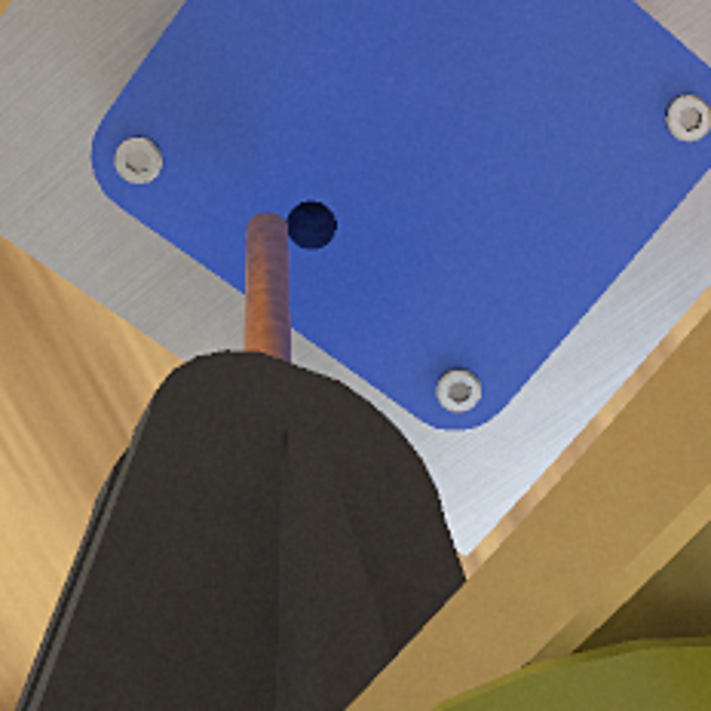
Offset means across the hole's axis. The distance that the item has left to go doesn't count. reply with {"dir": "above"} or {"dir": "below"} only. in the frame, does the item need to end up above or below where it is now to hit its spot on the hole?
{"dir": "below"}
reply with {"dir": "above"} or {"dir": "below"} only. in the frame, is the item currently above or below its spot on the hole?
{"dir": "above"}
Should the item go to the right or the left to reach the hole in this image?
The right
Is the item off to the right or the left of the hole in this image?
The left
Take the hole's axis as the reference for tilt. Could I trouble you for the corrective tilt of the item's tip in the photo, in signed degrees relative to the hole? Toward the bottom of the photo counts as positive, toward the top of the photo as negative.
+20°
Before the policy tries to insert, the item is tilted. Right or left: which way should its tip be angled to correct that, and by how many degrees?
Right, 3 degrees
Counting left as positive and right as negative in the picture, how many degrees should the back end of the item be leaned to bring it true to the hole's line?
3°
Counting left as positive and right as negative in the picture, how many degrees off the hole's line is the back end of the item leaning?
-3°
